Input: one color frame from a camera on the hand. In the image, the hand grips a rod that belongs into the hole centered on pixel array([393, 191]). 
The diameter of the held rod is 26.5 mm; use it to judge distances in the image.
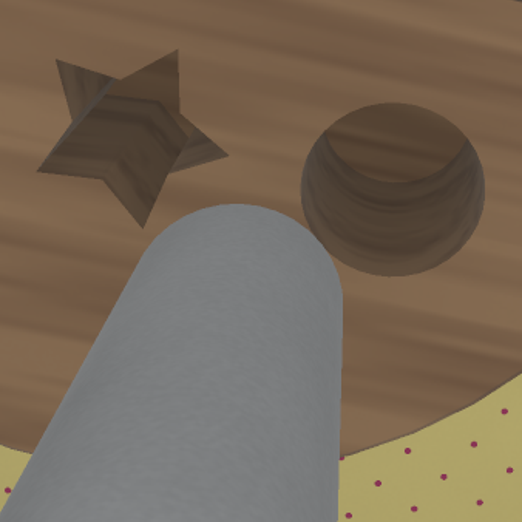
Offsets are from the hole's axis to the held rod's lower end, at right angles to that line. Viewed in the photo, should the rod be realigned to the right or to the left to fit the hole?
Right

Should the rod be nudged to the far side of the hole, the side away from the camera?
No

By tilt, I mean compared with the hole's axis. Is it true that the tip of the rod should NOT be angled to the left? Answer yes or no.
yes

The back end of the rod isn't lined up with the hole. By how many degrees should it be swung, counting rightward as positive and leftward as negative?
-1.7°

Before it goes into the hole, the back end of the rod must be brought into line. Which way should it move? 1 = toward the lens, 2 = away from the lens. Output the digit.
2

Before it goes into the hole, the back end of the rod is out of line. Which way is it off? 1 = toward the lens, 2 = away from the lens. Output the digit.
1
